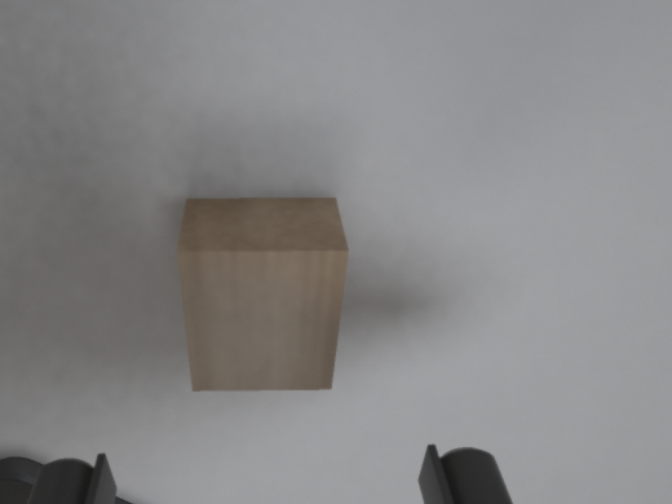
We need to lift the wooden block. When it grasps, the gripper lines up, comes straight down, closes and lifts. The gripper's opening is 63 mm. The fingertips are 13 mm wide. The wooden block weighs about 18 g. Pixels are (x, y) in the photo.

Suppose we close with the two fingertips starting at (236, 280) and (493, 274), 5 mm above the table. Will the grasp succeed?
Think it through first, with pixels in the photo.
Way in: a finger hits the wooden block at (185, 330).
Answer: No
